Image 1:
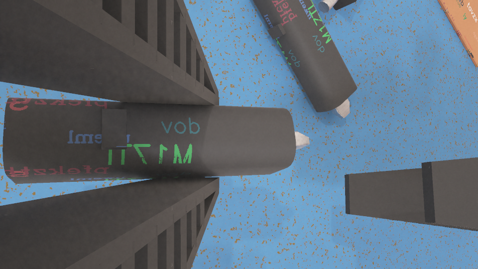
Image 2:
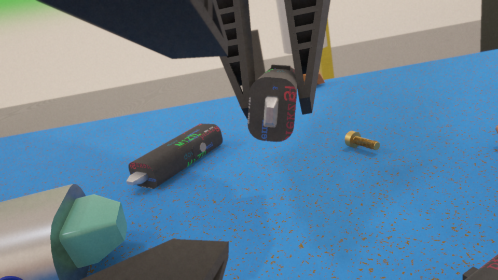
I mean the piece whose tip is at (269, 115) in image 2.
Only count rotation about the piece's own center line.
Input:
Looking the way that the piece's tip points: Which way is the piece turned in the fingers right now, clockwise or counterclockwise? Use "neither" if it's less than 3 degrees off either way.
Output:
Counterclockwise
